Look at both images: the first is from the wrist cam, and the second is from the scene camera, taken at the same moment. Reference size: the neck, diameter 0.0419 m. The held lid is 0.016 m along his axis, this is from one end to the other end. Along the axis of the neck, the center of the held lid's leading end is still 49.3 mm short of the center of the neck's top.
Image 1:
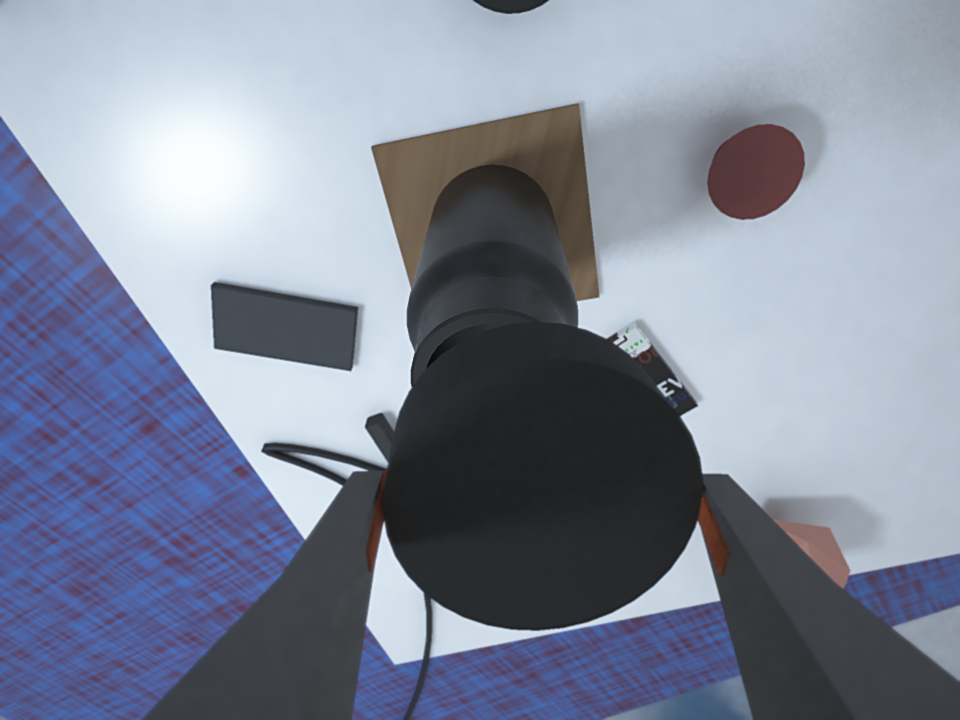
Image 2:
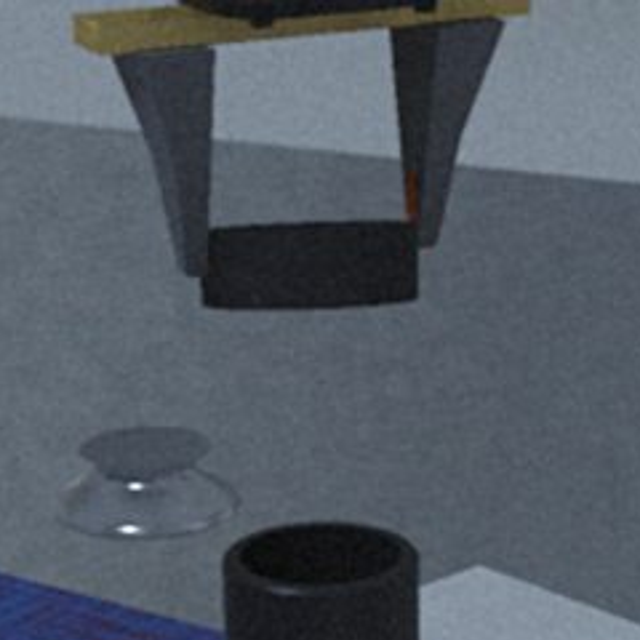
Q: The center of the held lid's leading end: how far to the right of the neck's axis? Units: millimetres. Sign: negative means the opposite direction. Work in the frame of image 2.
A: -1.1
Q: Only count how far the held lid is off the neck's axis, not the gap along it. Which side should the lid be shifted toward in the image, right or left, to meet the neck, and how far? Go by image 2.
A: Right, 1.1 mm
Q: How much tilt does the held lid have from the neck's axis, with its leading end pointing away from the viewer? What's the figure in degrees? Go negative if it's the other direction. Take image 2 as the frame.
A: -11
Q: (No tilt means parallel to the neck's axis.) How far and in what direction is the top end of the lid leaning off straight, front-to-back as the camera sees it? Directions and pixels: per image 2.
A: 11° away from the camera
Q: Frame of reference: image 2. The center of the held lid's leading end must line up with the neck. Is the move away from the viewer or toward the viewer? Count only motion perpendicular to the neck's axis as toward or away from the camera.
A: toward
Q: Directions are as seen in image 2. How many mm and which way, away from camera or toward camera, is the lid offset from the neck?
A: 20.4 mm away from the camera.
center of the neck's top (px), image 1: [492, 383]
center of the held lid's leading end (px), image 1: [530, 451]
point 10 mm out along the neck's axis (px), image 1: [492, 406]
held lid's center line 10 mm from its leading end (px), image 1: [538, 485]
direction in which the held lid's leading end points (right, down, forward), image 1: [-0.05, -0.37, 0.93]
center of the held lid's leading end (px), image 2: [309, 301]
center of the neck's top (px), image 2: [320, 554]
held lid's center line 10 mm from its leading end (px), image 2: [308, 253]
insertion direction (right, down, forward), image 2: [0.04, 0.92, 0.40]
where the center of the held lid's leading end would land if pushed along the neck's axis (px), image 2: [314, 521]
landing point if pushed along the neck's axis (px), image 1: [519, 315]
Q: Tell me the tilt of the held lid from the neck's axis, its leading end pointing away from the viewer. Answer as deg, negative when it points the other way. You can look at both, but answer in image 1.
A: +10
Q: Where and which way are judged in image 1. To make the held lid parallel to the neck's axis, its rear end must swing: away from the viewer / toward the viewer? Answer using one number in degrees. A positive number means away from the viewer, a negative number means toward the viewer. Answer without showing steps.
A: +10
